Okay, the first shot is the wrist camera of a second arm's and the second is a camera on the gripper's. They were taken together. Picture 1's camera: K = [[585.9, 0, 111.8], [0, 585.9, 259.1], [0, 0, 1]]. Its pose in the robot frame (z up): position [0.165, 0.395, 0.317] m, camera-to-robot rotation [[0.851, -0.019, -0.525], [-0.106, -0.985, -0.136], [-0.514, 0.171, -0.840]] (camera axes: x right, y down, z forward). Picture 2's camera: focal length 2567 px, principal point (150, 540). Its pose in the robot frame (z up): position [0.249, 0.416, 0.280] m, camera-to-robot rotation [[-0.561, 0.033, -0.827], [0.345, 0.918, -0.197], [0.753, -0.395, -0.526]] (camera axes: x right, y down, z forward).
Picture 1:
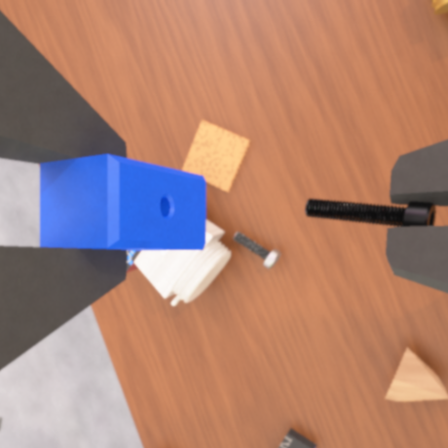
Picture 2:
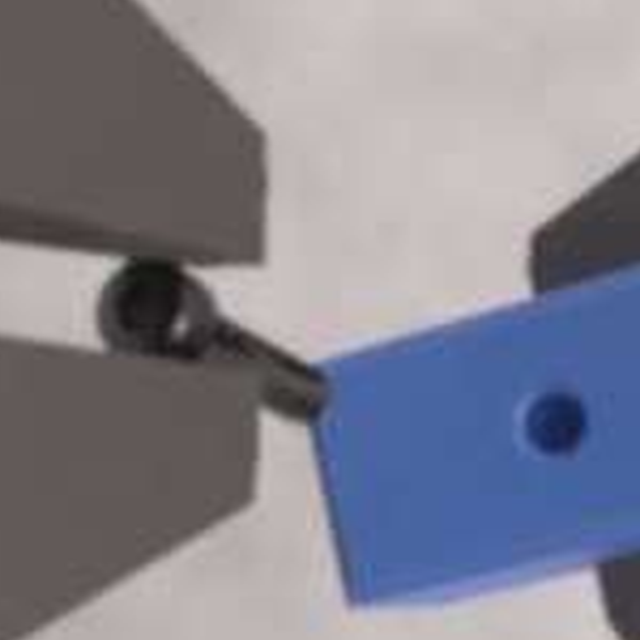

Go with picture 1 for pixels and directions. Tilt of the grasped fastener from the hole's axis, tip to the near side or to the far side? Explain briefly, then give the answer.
Tip at (308, 207)
10 mm back along its center line: (375, 214)
If it were straight, that would be at (377, 203)
The difference has a component of 1.2 px to the near side
At about 1.8 px/mm, that's 1.2 / 1.8 = 0.7 mm
Its rear end leans asin(0.7 / 10) = 4° that way, so its tip points to the far side
Final answer: far side
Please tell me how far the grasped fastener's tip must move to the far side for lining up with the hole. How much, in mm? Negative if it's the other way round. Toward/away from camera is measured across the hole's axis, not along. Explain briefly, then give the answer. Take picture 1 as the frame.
Picture 1: tip at (308, 207), hole at (167, 206)
Picture 2: tip at (305, 396), hole at (550, 423)
Let g be the gap along the axis, d the offset away from picture 1's camera, and s the offset downward in picture 1
s ≈ 1.5 mm
In picture 1 it looks 21.7 mm out along the axis: 0.84 g + 0.54 d = 21.7
In picture 2 it looks 11.7 mm out along the axis: 0.34 g + 0.83 d + 0.45 s = 11.7
Solving: g = 23.5 mm, d = 3.7 mm
Final answer: -3.7
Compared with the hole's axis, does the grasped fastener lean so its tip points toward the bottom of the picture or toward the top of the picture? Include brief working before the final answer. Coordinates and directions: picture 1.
Tip at (308, 207)
10 mm back along its center line: (375, 214)
If it were straight, that would be at (377, 203)
The difference has a component of 10.3 px toward the bottom of the picture
At about 6.97 px/mm, that's 10.3 / 6.97 = 1.5 mm
Its rear end leans asin(1.5 / 10) = 9° that way, so its tip points toward the top of the picture
Final answer: up
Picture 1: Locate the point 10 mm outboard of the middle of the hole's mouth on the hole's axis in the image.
(219, 203)
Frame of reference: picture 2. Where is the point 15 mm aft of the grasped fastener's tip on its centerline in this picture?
(164, 319)
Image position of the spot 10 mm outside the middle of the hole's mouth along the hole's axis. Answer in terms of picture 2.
(485, 413)
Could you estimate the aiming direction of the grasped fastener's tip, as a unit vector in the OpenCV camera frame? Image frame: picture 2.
[0.46, 0.17, 0.87]
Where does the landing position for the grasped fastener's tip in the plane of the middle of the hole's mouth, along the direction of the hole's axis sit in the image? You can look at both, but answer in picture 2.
(480, 421)
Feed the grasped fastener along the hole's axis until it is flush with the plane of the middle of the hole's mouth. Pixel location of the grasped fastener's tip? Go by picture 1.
(179, 214)
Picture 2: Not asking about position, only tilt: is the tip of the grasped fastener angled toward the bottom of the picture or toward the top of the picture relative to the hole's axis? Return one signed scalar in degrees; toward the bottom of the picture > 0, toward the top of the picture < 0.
9
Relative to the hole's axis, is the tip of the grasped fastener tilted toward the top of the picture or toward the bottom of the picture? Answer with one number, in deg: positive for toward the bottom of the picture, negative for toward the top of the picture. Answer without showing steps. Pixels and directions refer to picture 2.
9
